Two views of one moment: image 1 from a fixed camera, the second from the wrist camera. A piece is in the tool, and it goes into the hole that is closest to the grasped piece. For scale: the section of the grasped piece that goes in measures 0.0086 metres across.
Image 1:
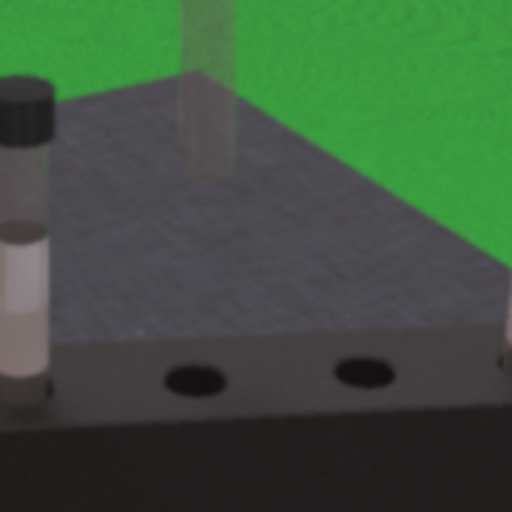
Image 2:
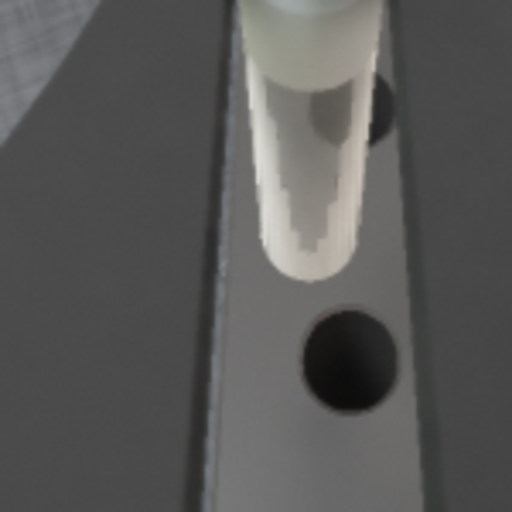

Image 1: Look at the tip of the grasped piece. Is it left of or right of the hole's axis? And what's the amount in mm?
Right, 0.7 mm

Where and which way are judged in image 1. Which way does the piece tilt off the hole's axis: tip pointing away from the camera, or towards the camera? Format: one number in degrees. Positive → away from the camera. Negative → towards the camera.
2

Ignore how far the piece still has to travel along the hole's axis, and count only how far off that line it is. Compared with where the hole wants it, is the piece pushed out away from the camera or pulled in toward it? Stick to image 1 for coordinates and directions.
Pushed out

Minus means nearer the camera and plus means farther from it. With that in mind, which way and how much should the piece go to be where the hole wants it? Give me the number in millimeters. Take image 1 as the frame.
-3.6 mm

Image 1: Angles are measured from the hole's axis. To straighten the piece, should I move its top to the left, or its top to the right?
Top to the right

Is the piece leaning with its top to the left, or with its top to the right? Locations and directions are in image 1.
Top to the left
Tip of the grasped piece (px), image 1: (208, 170)
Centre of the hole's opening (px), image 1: (195, 379)
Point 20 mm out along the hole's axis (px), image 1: (200, 272)
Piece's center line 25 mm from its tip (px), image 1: (207, 25)
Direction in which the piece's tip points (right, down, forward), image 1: [-0.01, 0.88, 0.47]
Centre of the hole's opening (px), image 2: (350, 358)
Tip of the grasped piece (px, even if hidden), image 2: (309, 233)
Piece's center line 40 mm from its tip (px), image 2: (310, 65)
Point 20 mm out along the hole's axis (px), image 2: (349, 304)
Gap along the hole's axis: 36.4 mm
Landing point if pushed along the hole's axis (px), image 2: (318, 345)
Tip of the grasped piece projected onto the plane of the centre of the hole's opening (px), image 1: (200, 367)

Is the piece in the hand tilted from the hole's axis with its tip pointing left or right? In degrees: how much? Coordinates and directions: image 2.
Left, 2°

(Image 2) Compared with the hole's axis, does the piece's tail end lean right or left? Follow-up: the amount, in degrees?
Right, 2°

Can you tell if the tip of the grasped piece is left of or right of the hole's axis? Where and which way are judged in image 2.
Left

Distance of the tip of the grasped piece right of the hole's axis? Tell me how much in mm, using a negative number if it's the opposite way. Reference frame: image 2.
-3.4
